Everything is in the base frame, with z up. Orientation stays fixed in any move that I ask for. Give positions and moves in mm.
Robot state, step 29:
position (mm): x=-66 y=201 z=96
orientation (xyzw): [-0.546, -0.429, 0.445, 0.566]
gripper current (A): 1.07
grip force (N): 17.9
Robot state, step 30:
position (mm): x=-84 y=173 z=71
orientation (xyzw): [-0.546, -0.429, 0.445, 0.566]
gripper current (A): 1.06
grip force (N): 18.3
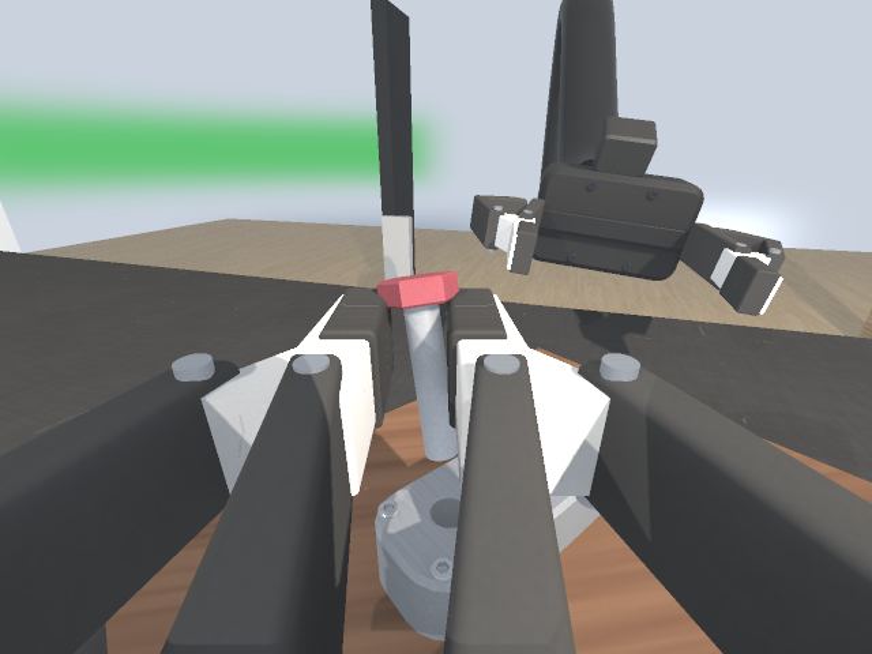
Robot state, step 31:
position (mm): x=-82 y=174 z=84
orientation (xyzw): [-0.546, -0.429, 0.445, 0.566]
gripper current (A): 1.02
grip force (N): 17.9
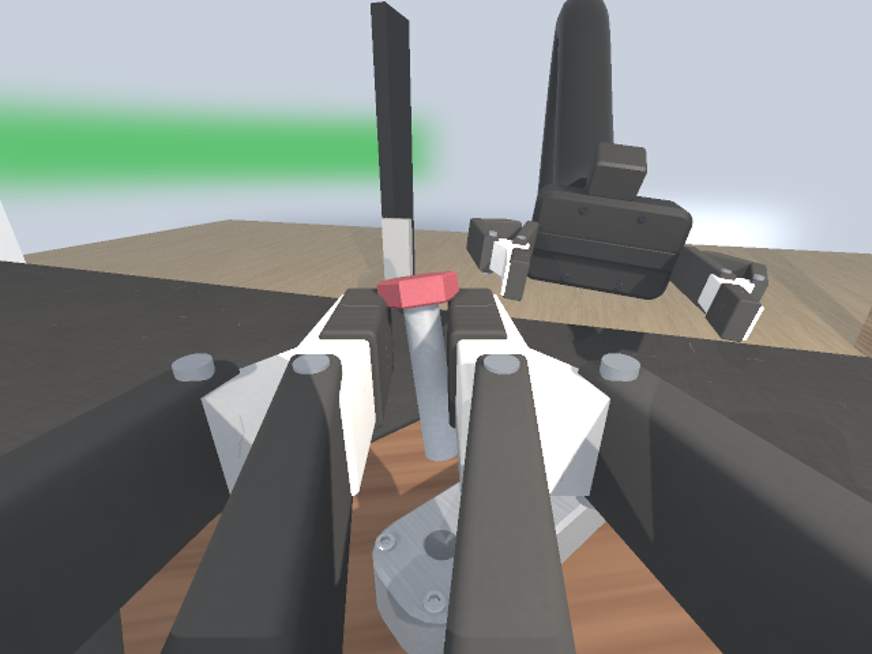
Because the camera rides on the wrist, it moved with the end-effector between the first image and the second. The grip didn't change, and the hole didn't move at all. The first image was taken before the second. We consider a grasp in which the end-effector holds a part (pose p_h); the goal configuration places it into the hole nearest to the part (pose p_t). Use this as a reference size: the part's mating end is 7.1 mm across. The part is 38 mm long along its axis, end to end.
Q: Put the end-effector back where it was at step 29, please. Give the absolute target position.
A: x=-66 y=201 z=96

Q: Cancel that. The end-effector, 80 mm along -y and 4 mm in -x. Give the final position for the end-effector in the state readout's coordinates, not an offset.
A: x=-86 y=94 z=84

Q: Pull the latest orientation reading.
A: [-0.546, -0.429, 0.445, 0.566]
